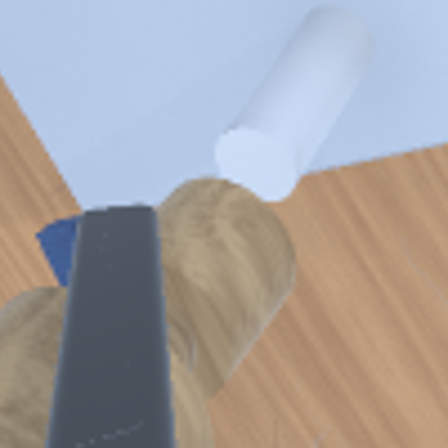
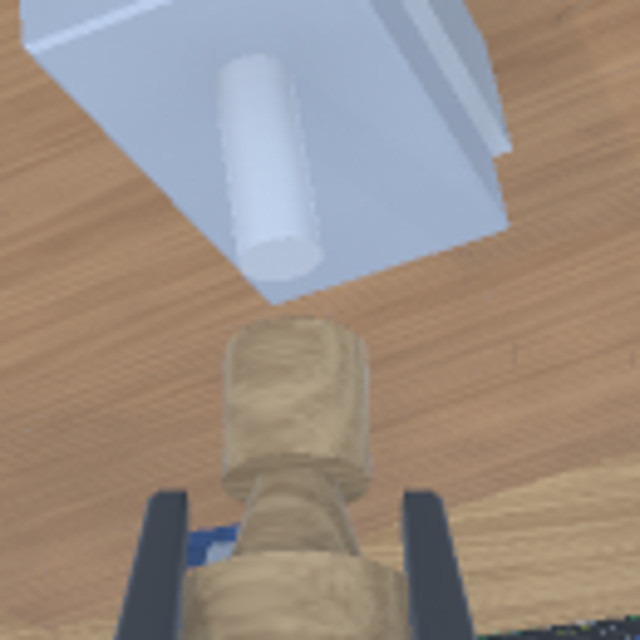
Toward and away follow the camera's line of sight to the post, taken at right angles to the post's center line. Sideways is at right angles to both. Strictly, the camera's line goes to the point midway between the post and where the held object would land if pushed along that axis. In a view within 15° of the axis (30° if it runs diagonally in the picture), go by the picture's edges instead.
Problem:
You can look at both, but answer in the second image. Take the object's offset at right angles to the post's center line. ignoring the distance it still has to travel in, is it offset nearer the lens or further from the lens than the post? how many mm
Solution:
nearer the lens, 2.3 mm

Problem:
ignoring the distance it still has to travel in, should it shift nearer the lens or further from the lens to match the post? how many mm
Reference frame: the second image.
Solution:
further from the lens, 2.3 mm

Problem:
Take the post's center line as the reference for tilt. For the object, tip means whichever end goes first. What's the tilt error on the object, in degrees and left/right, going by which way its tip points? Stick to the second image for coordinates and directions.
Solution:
8° right

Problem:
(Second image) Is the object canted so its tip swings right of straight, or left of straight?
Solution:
Right
